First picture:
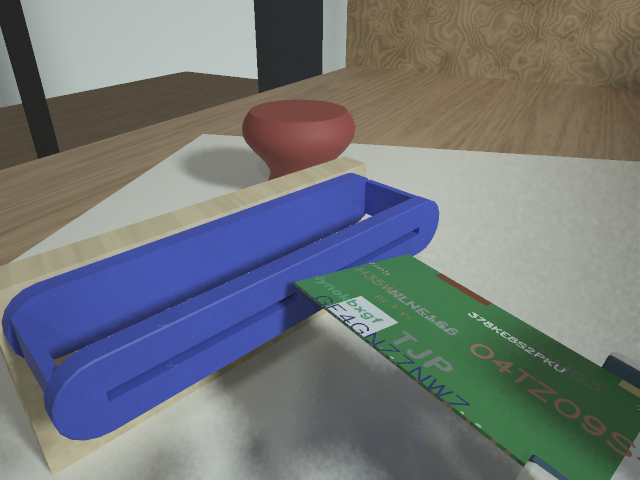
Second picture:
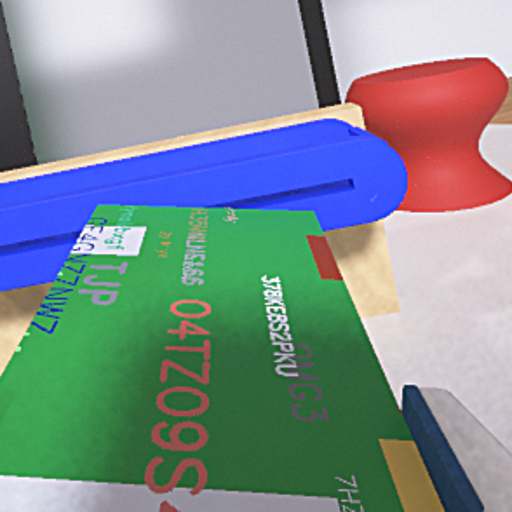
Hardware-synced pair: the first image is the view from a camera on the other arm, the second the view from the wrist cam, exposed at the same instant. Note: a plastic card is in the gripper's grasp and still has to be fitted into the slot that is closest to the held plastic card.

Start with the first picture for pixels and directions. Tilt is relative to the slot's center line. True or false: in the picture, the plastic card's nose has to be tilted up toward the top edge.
False
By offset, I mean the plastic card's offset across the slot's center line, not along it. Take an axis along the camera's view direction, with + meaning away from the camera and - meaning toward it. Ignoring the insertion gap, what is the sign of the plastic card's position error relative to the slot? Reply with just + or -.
-
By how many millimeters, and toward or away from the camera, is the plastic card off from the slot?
9.1 mm toward the camera.
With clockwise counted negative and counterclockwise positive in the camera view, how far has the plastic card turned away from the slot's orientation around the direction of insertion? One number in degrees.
-12°
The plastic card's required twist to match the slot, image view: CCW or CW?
CCW
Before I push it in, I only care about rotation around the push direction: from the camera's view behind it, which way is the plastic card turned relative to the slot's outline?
Clockwise
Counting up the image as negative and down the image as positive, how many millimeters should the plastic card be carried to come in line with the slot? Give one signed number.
-4.8 mm
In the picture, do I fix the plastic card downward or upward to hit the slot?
Fix it upward in the picture.
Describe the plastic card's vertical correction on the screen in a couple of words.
Move it up
